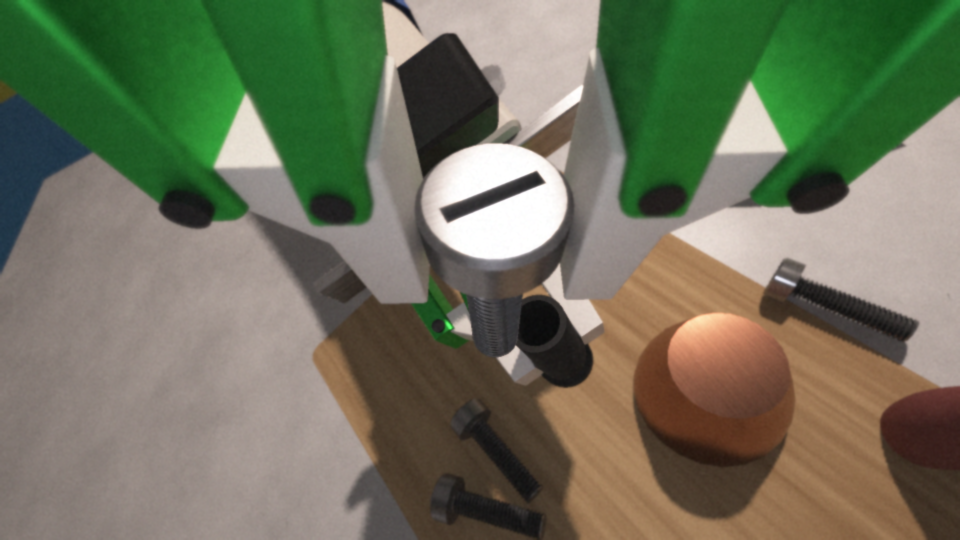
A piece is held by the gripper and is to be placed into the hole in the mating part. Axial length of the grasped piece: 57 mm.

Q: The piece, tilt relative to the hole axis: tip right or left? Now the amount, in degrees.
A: Left, 20°
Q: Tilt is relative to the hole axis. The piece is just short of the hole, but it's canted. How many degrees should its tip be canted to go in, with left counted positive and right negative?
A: -20°
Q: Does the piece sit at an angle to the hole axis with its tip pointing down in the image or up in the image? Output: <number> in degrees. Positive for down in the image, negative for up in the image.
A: +2
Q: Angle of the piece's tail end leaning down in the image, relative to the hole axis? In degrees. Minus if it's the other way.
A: -2
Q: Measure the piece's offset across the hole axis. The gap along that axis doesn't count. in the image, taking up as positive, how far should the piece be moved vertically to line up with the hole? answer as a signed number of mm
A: +5 mm
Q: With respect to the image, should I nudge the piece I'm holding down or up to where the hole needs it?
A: up
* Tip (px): [494, 336]
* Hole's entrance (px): [535, 322]
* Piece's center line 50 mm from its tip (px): [494, 223]
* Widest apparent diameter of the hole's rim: 48 px
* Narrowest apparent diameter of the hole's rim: 45 px
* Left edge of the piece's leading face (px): [473, 336]
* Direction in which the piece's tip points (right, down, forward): [0.04, 0.49, 0.87]
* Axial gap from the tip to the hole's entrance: 0.007 m
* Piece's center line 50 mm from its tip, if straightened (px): [388, 242]
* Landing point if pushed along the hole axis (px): [504, 344]
